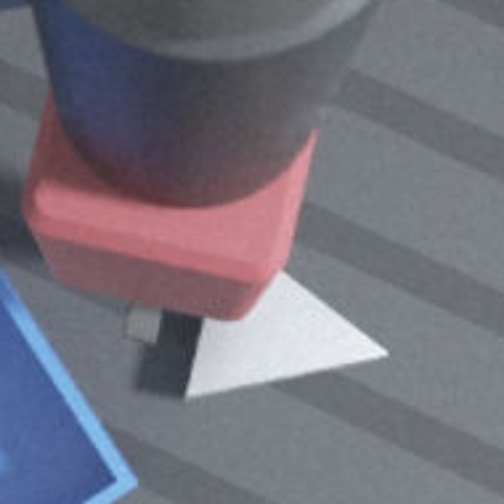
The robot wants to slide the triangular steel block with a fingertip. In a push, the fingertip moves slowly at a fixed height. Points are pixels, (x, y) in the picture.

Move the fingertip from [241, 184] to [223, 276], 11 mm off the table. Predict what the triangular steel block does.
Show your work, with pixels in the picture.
In the picture, it goes mostly down.
The center of mass is at [263, 330].
The push's line passes left of the center of mass.
Pushing down, left of the center of mass, turns it counterclockwise.
Answer: It slides, and turns counterclockwise by about 25° (seen from above).
